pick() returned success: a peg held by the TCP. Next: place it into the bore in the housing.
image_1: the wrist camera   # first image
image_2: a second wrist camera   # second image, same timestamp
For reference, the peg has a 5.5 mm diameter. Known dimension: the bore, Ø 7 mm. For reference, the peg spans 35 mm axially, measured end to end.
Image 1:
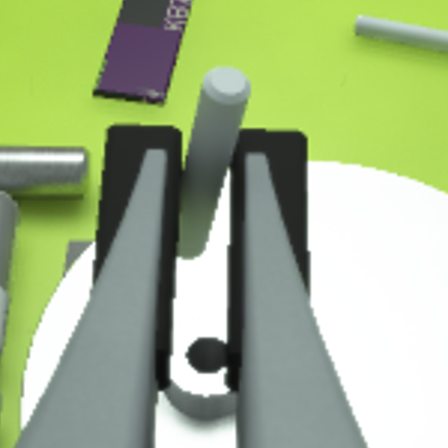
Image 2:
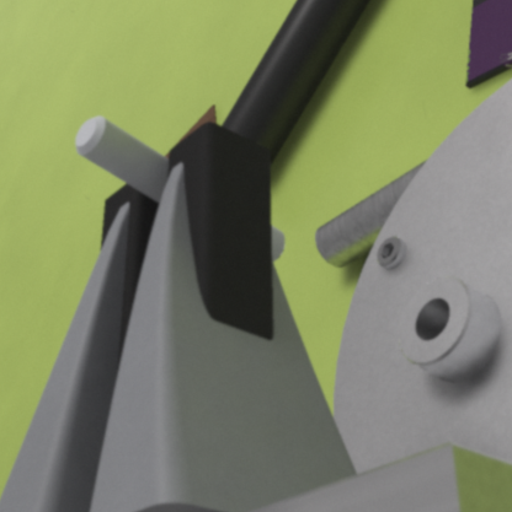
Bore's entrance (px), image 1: (207, 354)
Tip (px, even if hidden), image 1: (185, 246)
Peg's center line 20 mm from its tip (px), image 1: (208, 159)
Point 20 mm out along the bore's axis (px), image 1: (210, 281)
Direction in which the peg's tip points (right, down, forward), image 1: [-0.17, 0.60, 0.78]
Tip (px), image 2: (274, 249)
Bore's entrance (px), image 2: (432, 319)
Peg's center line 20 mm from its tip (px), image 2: (172, 186)
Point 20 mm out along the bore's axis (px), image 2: (335, 264)
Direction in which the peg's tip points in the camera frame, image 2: [0.70, 0.46, 0.55]
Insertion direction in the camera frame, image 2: [0.78, 0.45, 0.43]
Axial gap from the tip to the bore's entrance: 28.5 mm
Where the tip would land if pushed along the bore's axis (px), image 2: (414, 328)
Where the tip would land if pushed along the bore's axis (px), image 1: (184, 355)
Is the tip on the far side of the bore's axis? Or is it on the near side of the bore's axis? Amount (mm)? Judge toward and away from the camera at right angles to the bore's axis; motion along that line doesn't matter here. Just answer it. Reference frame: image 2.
2.6 mm to the far side
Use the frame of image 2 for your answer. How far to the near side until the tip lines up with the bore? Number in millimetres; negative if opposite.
+2.6
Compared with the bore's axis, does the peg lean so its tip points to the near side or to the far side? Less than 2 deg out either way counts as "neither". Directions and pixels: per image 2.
Far side
